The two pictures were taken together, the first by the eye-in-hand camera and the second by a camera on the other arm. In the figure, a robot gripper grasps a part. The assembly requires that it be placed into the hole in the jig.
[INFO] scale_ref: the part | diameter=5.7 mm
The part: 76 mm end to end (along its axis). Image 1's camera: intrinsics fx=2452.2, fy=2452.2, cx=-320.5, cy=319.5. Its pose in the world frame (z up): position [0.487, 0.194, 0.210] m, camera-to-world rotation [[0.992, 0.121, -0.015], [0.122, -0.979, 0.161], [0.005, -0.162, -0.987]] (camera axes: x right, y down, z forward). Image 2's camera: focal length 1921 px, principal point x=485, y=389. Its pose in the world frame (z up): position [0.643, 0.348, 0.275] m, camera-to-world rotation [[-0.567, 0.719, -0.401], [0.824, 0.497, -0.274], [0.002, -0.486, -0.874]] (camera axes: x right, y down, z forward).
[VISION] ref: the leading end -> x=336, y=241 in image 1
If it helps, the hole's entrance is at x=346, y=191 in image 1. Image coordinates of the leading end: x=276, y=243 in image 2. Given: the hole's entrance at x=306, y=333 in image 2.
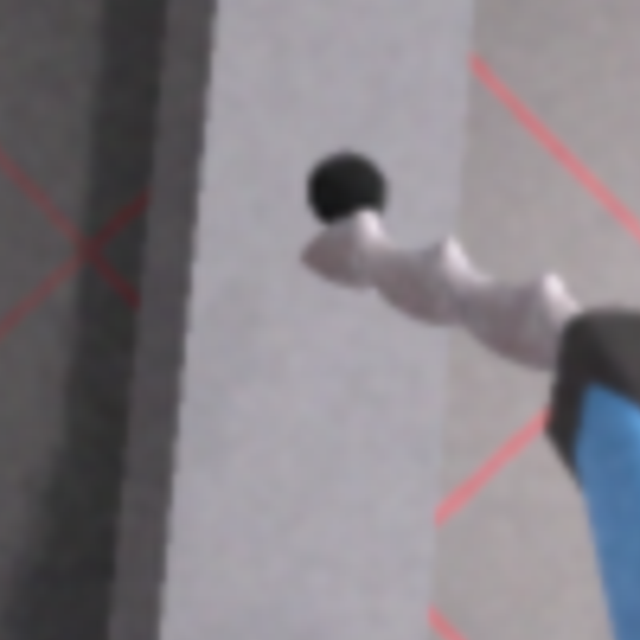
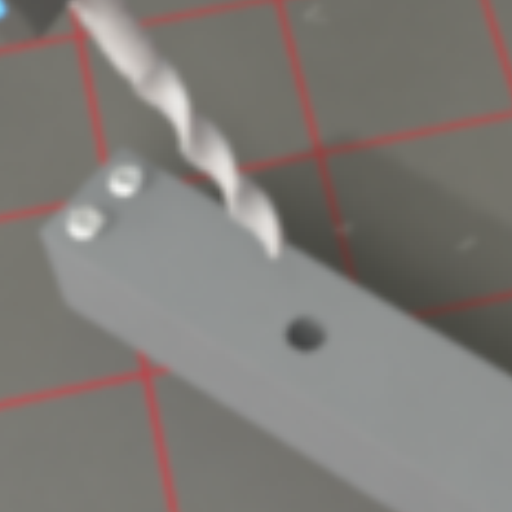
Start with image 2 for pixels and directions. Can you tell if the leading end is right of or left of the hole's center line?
left

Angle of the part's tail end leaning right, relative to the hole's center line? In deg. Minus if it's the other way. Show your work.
Leading end at x=276, y=243
50 mm back along its center line: x=111, y=21
If it were straight, that would be at x=239, y=25
The difference has a component of 127.6 px left
At about 7.93 px/mm, that's 127.6 / 7.93 = 16.1 mm
Its tail end leans asin(16.1 / 50) = 19° that way, so its leading end points right
Answer: -19

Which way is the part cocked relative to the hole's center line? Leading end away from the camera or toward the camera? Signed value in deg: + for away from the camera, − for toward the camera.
-8

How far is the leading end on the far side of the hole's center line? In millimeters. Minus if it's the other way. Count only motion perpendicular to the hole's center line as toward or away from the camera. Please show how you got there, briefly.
Image 2: leading end at x=276, y=243, hole at x=306, y=333
Image 1: leading end at x=336, y=241, hole at x=346, y=191
Let g be the gap along the axis, d the offset away from image 2's camera, and s the offset to the right in image 2
s ≈ -2.3 mm
In image 2 it looks 14.0 mm out along the axis: 0.52 g + 0.86 d + 0.01 s = 14.0
In image 1 it looks -2.8 mm out along the axis: 0.34 g - 0.94 d - 0.01 s = -2.8
Solving: g = 13.8 mm, d = 8.0 mm
Answer: 8.0
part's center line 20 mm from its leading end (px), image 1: x=450, y=286
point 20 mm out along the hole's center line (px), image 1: x=424, y=130
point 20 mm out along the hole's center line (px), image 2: x=295, y=263
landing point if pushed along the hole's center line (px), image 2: x=284, y=292
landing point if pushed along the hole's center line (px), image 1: x=288, y=276

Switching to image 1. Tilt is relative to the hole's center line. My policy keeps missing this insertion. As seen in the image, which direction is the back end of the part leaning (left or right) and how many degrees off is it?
Right, 6 degrees

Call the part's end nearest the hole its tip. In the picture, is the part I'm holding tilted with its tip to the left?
Yes

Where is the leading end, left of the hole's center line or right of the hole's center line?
left

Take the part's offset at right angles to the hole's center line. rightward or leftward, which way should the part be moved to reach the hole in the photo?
rightward
